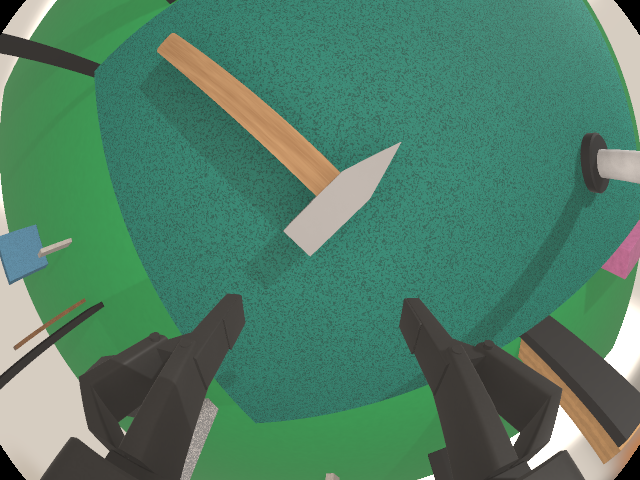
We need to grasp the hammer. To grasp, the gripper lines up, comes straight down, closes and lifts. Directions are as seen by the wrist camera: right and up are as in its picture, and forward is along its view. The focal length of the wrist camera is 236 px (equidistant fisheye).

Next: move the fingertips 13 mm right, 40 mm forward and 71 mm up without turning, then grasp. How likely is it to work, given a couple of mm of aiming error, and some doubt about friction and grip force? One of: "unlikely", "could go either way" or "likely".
unlikely

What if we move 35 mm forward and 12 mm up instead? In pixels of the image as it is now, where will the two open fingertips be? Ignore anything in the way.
[259, 277] and [385, 280]

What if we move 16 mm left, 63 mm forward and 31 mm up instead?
[248, 247] and [355, 249]

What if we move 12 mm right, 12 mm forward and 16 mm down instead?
[271, 331] and [412, 331]

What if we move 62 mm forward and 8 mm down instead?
[268, 297] and [374, 299]
